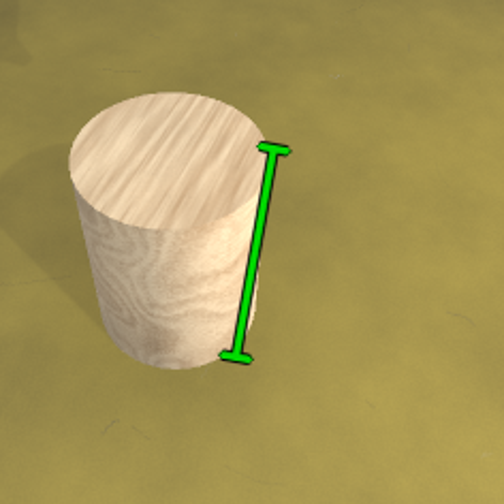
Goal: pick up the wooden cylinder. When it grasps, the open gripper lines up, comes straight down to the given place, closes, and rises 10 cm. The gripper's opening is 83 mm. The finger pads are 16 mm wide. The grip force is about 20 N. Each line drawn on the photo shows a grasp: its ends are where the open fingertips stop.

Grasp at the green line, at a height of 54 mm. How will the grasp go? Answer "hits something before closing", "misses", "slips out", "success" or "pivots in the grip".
slips out
